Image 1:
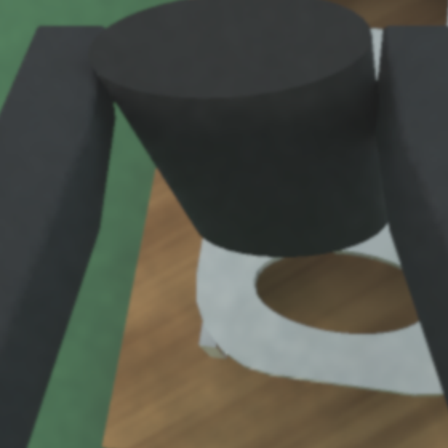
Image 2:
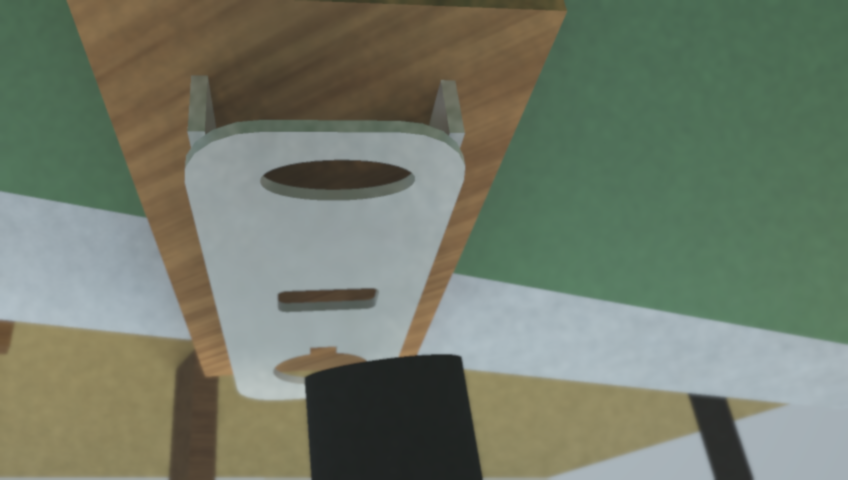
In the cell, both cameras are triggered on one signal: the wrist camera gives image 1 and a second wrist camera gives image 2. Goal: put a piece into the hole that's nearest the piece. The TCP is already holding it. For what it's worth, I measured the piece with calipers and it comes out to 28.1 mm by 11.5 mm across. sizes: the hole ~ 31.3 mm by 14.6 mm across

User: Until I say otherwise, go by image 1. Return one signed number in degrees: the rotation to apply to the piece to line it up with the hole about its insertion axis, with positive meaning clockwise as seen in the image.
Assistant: 9
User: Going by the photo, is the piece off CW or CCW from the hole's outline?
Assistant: It's off 9° CCW.
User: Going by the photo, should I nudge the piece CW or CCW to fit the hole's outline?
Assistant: Nudge it 9° CW.
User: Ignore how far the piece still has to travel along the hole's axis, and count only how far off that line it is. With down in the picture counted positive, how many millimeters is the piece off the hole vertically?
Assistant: -2.2 mm
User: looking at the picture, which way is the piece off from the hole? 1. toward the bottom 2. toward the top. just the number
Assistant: 2
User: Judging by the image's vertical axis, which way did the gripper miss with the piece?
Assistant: Up
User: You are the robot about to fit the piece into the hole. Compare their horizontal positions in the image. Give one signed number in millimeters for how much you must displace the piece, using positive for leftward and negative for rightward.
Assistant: -5.5 mm
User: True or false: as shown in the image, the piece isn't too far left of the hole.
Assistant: False
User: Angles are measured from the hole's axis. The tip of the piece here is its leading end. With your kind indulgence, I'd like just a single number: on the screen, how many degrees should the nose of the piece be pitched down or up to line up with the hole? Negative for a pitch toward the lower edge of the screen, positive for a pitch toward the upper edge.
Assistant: +2°
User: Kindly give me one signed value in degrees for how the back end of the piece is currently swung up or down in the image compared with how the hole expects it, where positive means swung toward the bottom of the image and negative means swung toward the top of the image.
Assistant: -2°
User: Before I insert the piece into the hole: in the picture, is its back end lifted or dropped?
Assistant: Lifted
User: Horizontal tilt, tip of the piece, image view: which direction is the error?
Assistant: Right
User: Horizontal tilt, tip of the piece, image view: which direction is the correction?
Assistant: Left
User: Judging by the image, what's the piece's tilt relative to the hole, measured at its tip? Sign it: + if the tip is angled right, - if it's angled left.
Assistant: 2°
